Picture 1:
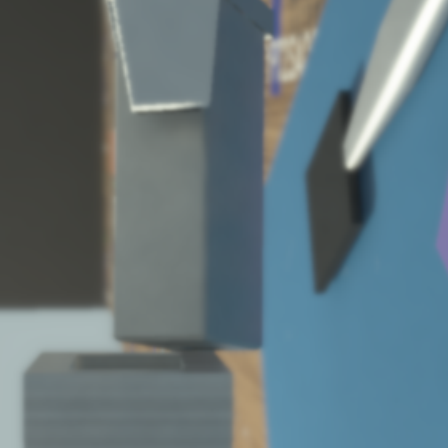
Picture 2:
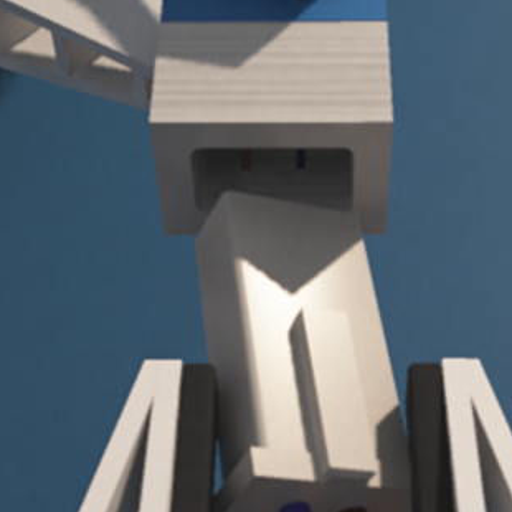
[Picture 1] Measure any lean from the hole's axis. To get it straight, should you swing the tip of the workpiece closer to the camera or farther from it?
farther
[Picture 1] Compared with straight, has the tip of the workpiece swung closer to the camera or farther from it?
closer
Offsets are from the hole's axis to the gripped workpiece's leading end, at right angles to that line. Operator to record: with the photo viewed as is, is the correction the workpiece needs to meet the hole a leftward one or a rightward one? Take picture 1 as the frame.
Leftward
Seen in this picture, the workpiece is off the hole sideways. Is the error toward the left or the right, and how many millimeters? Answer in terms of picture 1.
Toward the right, 4 mm
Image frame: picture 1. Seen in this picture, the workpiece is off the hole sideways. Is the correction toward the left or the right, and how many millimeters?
Toward the left, 4 mm
